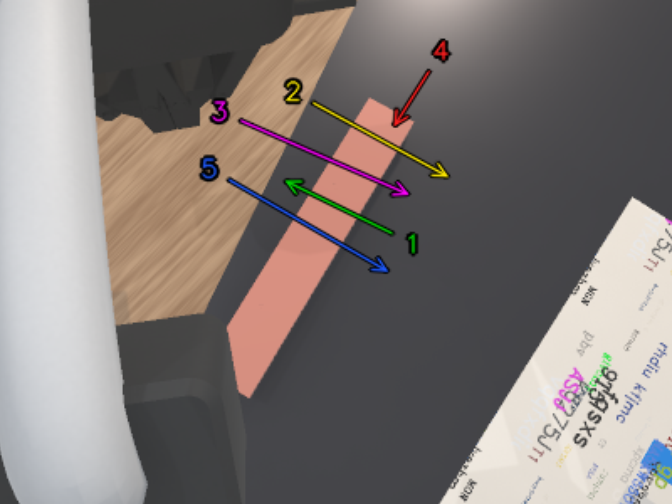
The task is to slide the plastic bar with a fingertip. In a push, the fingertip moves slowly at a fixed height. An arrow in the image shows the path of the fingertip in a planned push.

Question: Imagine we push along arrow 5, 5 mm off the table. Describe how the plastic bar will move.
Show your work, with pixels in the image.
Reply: The push goes from [229, 180] to [386, 270].
In the image, it goes mostly right.
The center of mass is at [311, 242].
The push's line passes above the center of mass.
Pushing right, above the center of mass, turns it clockwise.
Answer: It slides, and turns clockwise by about 45° (seen from above).
